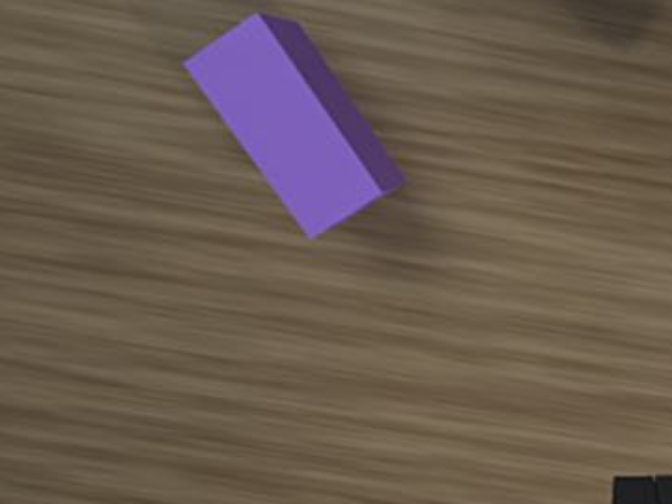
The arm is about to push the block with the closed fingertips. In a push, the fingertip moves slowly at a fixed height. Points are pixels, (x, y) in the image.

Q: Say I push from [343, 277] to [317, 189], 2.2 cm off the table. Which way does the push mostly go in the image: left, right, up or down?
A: up

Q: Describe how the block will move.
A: It slides along with almost no turn.
